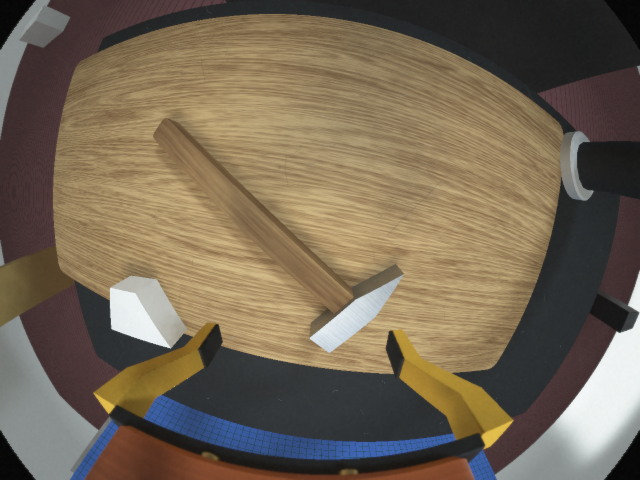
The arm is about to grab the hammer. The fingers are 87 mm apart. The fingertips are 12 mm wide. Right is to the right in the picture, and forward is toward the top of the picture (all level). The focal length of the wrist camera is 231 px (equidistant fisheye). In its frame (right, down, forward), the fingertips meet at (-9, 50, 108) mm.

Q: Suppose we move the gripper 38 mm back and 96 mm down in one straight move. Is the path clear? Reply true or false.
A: false
